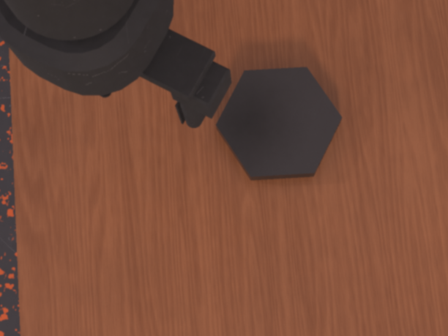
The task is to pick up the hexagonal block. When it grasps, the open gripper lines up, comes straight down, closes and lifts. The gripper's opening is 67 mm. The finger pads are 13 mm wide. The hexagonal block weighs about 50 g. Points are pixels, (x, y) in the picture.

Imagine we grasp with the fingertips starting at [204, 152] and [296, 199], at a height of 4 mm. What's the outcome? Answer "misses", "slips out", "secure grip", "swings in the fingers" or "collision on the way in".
slips out
